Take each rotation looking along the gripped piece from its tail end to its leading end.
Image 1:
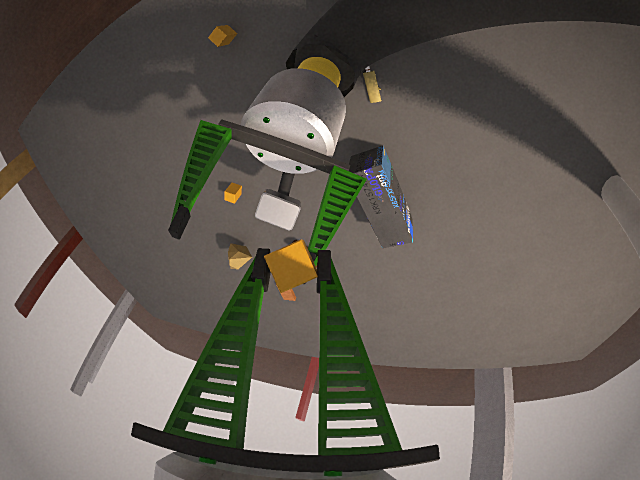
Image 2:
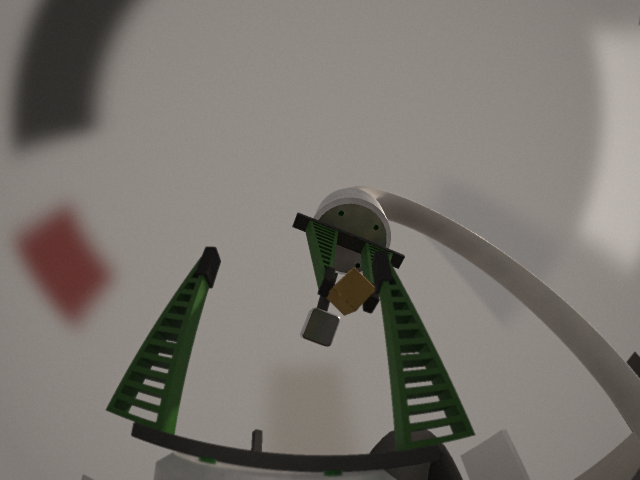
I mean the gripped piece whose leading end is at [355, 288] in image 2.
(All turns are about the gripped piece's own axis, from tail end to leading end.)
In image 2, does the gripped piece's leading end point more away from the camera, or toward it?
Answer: toward
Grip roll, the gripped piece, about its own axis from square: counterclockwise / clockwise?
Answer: counterclockwise
